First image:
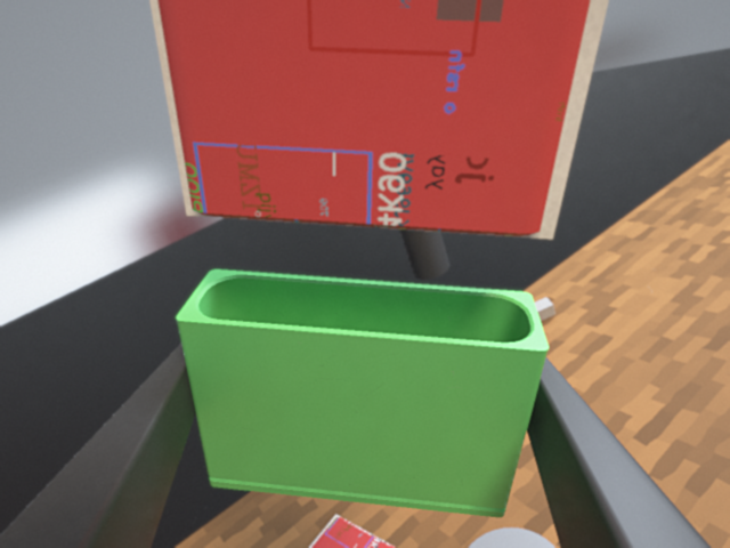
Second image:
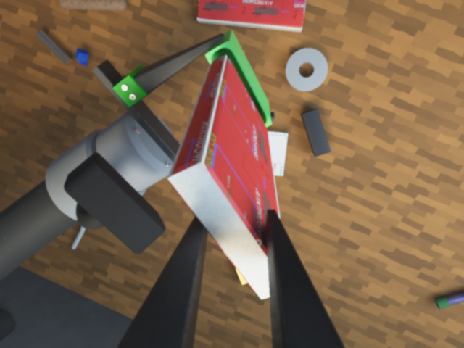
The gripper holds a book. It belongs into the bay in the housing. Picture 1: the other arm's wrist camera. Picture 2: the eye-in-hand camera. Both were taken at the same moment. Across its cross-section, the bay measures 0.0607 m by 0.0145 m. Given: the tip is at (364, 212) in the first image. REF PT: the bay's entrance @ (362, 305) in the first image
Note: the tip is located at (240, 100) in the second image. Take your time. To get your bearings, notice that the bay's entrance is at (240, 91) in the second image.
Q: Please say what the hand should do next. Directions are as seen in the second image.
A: It's lined up and straight, so slide it straight in.
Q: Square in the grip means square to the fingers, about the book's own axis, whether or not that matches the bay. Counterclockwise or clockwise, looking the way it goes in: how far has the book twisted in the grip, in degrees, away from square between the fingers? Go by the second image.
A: counterclockwise, 30 degrees
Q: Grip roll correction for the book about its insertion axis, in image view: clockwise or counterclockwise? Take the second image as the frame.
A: clockwise
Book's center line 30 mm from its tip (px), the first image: (369, 10)
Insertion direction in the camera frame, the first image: [-0.02, 0.86, 0.51]
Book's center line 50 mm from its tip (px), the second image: (239, 135)
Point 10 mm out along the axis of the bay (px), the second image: (240, 96)
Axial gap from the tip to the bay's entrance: 1.83 cm
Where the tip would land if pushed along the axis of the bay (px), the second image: (241, 91)
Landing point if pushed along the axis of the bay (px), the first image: (362, 303)
